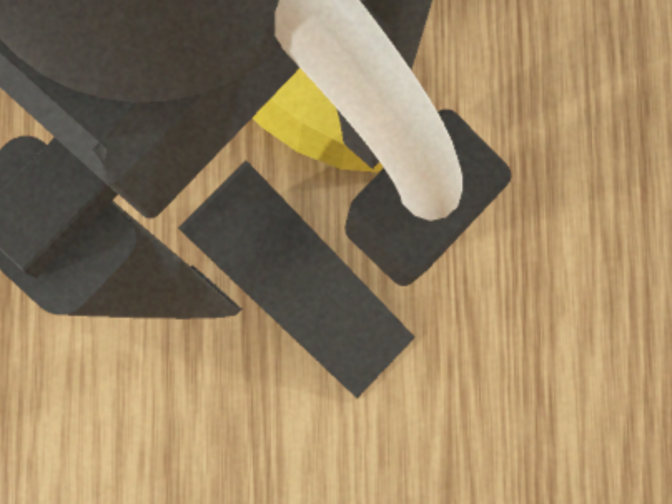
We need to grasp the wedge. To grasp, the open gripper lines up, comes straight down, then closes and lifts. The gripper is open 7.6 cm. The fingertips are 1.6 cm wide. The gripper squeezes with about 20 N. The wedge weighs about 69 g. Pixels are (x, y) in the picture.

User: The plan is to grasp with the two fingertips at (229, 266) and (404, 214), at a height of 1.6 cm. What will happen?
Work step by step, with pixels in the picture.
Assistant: Way in: a finger hits the wedge at (206, 231).
Answer: A finger hits the wedge on the way in.
